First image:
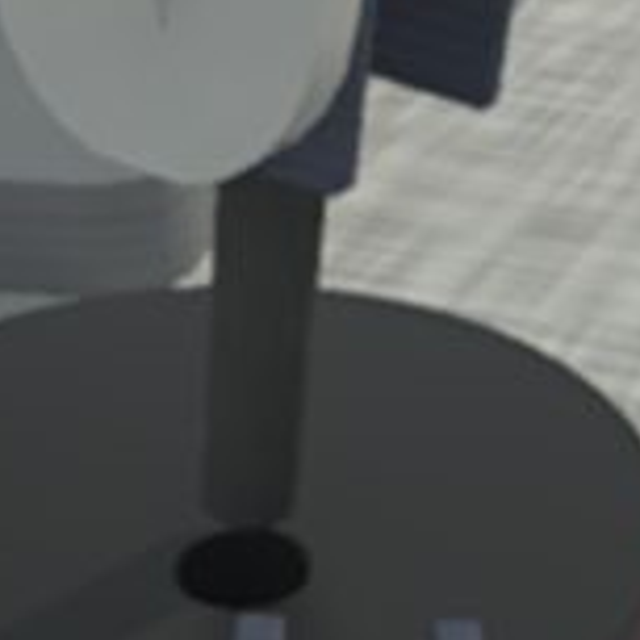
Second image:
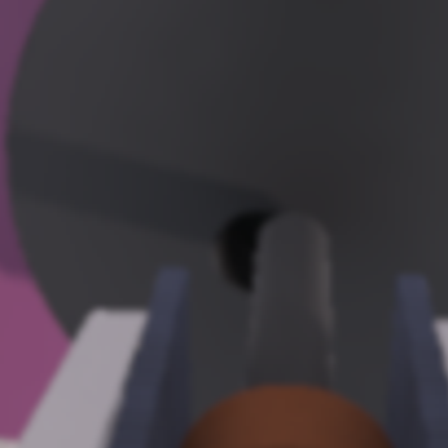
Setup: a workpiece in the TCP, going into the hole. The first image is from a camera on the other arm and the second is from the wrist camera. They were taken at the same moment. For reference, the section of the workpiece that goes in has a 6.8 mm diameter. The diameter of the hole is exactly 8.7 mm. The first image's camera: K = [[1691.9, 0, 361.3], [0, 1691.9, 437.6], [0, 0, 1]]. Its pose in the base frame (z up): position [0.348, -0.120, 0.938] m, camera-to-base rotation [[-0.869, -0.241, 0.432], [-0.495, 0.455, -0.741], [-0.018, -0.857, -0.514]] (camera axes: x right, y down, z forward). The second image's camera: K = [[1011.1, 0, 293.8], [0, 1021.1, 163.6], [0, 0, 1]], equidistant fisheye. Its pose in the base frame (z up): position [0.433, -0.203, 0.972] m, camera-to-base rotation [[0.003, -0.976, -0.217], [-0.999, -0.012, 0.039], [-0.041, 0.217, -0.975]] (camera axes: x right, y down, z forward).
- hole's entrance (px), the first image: (243, 567)
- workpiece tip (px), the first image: (247, 505)
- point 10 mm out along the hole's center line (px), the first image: (235, 437)
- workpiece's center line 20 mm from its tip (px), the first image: (268, 240)
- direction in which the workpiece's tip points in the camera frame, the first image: [-0.10, 0.84, 0.54]
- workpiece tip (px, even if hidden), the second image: (293, 242)
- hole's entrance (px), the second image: (257, 254)
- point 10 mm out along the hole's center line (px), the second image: (249, 286)
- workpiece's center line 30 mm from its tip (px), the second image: (288, 406)
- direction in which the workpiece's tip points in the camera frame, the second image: [0.01, -0.33, 0.94]
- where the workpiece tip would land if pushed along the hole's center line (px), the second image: (294, 236)
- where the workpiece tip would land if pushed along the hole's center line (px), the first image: (249, 531)
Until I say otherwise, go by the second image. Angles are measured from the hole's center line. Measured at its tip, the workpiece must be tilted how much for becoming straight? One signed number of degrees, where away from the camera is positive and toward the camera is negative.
+6.3°
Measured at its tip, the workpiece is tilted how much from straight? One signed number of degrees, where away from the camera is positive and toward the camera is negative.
-6.3°
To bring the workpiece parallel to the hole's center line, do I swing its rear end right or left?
left
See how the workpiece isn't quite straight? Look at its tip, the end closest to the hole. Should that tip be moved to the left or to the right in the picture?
Right
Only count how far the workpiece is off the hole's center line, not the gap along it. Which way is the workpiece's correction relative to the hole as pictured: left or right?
Left
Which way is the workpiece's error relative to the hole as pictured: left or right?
Right
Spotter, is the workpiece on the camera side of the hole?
Yes
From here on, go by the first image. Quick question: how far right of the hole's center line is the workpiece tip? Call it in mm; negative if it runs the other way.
+0.6
